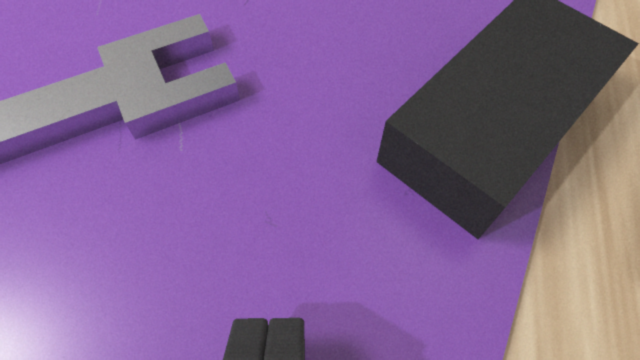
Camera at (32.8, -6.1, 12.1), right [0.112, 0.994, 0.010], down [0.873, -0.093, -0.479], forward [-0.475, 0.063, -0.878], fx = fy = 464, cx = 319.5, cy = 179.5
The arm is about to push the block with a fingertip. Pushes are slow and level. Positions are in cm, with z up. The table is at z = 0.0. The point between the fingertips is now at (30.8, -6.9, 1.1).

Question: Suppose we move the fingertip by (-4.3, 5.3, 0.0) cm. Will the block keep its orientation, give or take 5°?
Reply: Yes
